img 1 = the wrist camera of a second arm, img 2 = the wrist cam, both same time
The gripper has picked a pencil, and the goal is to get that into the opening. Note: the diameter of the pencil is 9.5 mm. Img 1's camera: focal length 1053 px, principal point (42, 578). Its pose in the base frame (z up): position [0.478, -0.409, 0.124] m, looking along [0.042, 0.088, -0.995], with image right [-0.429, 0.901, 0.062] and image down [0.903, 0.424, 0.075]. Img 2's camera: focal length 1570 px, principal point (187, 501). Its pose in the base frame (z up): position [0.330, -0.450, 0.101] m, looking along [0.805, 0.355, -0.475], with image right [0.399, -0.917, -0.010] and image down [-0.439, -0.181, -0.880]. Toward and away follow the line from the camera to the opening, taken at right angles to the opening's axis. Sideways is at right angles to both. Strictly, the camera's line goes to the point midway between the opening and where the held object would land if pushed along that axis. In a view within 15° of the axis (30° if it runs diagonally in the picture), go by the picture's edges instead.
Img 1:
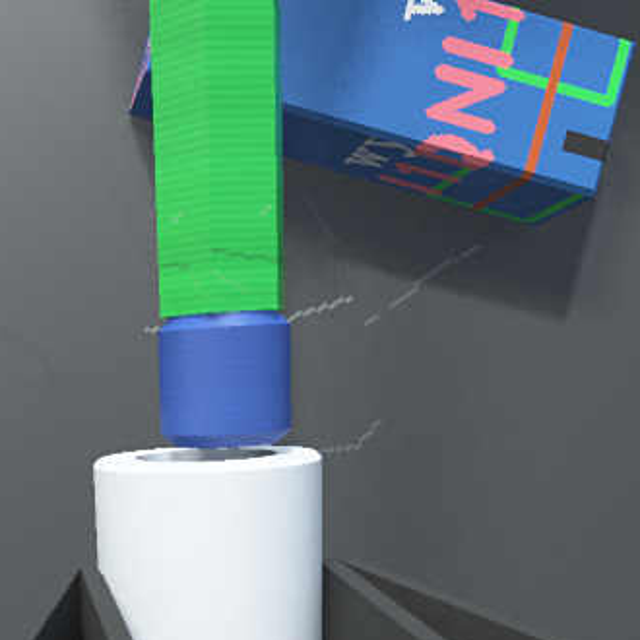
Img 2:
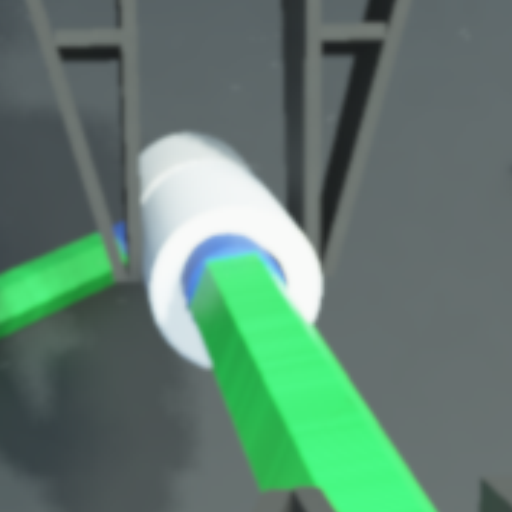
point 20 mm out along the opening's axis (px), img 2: (264, 345)
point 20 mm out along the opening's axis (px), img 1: (199, 175)
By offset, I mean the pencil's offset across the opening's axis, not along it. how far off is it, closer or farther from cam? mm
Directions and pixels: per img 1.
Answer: closer, 2 mm
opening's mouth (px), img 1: (205, 455)
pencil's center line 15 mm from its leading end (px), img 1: (221, 231)
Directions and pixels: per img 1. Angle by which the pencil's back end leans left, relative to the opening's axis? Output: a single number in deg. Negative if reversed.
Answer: 0
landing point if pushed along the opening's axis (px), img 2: (225, 273)
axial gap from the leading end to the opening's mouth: 1 mm
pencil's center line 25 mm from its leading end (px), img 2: (261, 343)
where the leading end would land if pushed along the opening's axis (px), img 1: (226, 456)
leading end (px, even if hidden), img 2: (226, 275)
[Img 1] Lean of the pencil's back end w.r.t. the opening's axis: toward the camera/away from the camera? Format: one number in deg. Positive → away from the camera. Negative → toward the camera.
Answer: 0
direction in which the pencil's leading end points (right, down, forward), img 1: [0.06, 0.98, 0.20]
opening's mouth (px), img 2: (236, 291)
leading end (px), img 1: (226, 443)
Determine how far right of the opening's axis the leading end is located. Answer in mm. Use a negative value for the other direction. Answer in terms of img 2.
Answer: 0
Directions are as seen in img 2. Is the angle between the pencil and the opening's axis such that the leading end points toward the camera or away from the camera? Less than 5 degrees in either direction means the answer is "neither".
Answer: neither
